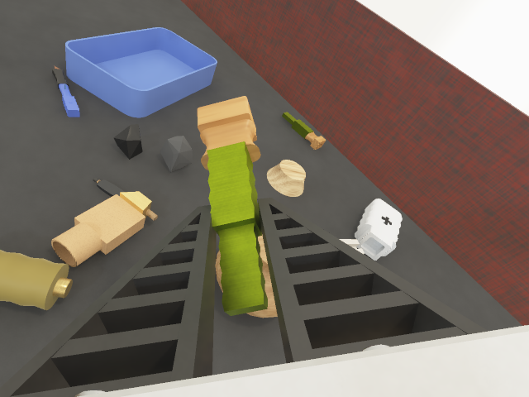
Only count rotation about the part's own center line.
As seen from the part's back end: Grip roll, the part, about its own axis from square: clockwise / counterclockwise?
Counterclockwise
